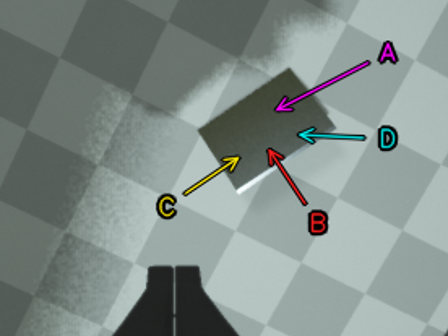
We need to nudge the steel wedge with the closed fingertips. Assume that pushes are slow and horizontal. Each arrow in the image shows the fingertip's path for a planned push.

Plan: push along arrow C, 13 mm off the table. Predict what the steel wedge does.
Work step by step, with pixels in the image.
The push goes from (185, 193) to (237, 158).
In the image, it goes mostly right.
The center of mass is at (268, 135).
The push's line passes through the center of mass.
Pushing right, through the center of mass, slides it with almost no turn.
Answer: It slides along with almost no turn.
